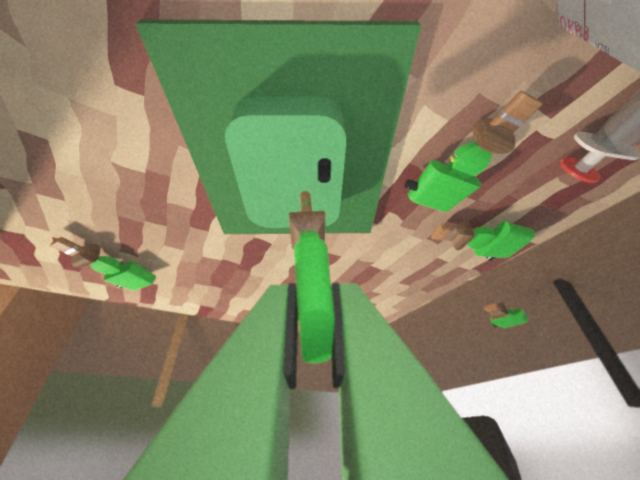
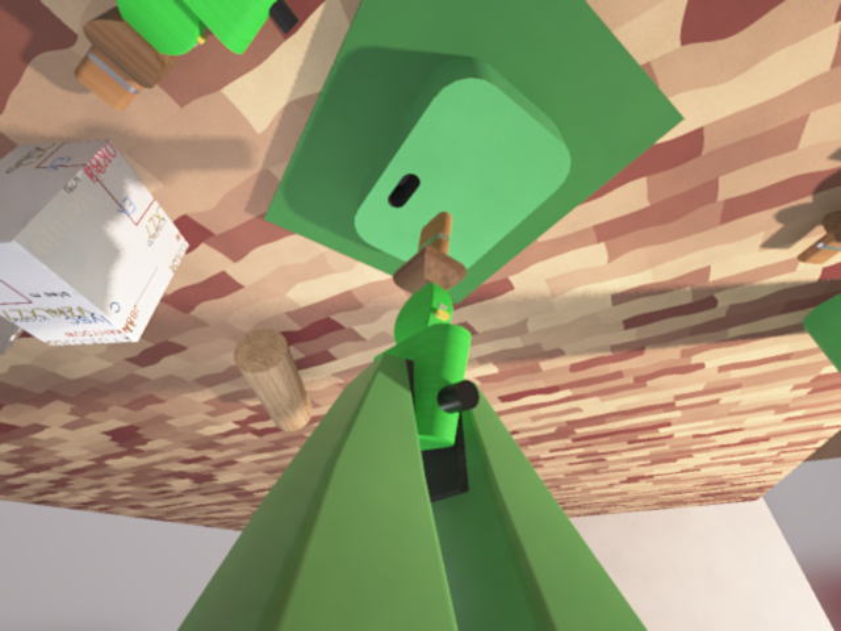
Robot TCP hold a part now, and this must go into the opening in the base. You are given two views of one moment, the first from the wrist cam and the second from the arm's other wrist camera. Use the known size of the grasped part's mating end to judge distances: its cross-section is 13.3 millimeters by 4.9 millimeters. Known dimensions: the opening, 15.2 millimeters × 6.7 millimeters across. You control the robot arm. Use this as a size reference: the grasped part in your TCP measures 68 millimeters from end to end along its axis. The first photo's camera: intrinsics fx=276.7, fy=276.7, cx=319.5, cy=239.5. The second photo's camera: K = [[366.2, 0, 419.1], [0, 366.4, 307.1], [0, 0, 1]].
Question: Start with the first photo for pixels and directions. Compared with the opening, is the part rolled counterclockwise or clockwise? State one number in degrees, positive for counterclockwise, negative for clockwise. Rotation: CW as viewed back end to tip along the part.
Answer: 0
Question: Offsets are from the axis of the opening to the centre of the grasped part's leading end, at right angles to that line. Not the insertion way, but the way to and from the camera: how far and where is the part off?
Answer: 5.1 mm too far from the camera
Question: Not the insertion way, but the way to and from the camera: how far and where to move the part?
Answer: 5.1 mm closer to the camera
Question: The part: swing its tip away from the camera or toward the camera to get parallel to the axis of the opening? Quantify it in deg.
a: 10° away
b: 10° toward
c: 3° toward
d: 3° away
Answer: b
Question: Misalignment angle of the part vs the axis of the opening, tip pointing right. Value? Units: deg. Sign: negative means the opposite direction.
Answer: -4
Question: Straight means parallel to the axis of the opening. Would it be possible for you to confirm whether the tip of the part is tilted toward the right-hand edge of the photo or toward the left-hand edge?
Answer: It is tilted toward the left-hand edge.
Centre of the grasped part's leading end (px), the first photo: x=305, y=202
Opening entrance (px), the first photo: x=324, y=171
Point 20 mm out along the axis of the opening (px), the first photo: x=325, y=199
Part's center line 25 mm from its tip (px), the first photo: x=308, y=238
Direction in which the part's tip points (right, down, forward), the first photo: [-0.09, -0.67, 0.74]
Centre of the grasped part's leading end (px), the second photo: x=436, y=224
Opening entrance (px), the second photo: x=403, y=191
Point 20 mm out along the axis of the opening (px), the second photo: x=403, y=230
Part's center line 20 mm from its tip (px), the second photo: x=428, y=274
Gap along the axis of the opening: 16.2 mm
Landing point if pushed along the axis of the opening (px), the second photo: x=434, y=193
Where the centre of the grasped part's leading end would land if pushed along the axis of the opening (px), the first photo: x=305, y=179
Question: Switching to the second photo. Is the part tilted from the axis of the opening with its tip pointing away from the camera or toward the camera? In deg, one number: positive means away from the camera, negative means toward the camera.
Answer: -6
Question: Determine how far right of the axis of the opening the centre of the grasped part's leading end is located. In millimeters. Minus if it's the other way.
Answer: 10.4
